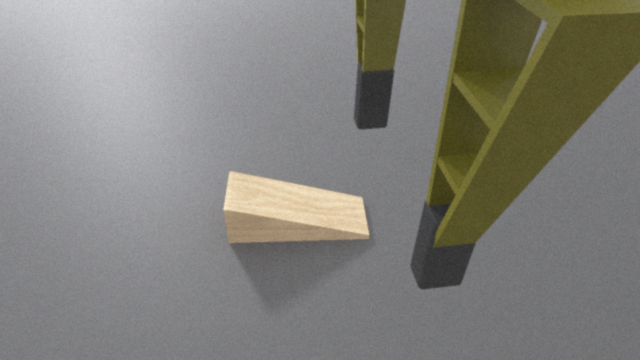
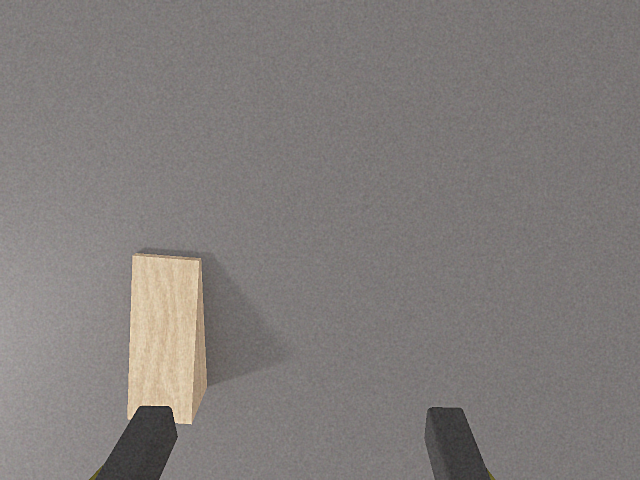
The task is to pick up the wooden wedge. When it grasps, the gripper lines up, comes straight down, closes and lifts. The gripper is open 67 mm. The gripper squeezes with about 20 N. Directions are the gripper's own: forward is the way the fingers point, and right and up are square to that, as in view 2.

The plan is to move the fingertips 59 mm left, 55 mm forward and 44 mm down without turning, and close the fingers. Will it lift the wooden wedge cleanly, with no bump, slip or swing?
No.

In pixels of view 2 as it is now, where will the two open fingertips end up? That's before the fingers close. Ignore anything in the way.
[108, 396] and [256, 396]

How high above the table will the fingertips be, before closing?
30 mm

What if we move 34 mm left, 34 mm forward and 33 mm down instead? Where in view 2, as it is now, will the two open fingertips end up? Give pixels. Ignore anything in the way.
[135, 414] and [308, 415]

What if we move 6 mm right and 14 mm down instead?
[204, 459] and [442, 461]

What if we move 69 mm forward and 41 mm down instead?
[244, 370] and [385, 370]

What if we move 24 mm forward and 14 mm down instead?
[208, 398] and [406, 399]

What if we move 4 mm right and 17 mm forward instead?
[209, 379] and [427, 379]

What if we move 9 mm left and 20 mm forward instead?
[173, 371] and [383, 371]

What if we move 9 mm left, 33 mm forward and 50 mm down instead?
[203, 451] and [373, 452]
